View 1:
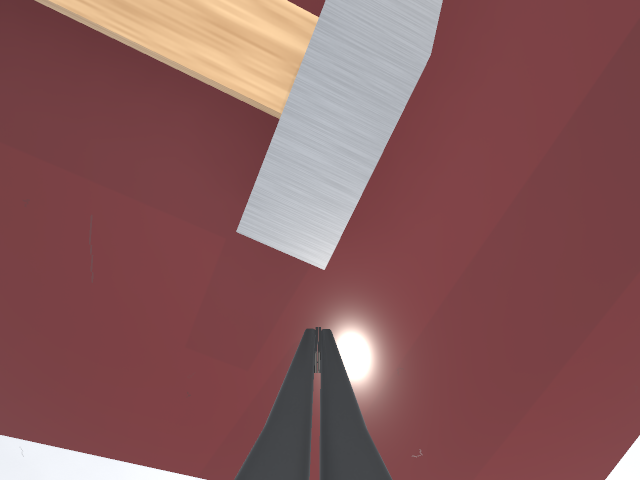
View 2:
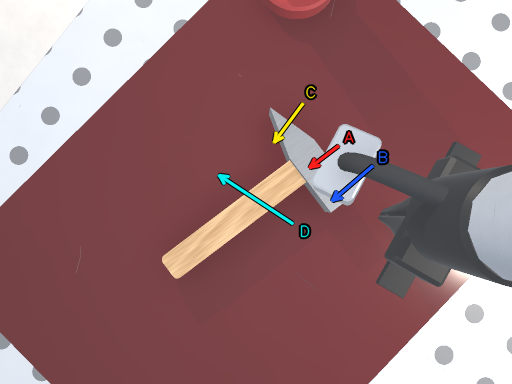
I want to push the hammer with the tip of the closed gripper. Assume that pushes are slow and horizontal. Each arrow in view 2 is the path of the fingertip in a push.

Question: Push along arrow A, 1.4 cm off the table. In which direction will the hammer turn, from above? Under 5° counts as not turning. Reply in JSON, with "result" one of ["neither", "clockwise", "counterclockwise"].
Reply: {"result": "neither"}
